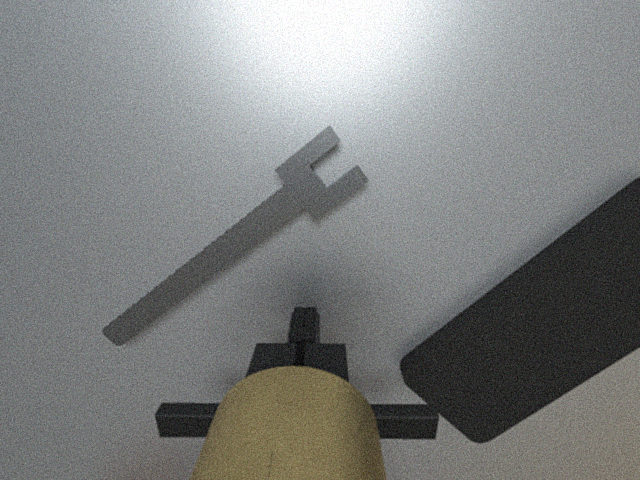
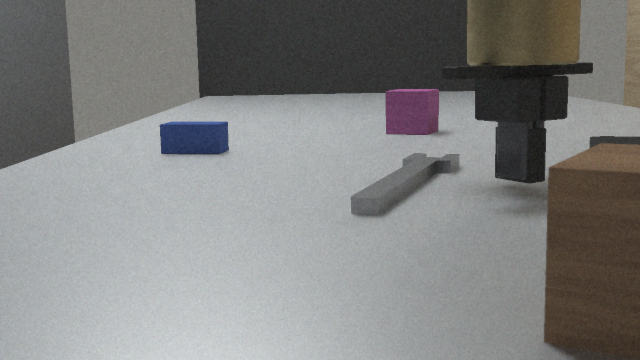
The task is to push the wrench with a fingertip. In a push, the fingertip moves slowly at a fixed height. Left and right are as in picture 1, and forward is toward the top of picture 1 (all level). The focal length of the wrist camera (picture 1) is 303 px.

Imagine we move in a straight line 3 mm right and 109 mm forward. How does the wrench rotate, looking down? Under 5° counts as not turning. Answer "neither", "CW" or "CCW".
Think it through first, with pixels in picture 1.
The push goes from [306, 327] to [310, 104].
In picture 1, it goes mostly up.
The center of mass is at [229, 245].
The push's line passes right of the center of mass.
Pushing up, right of the center of mass, turns it counterclockwise.
Answer: CCW
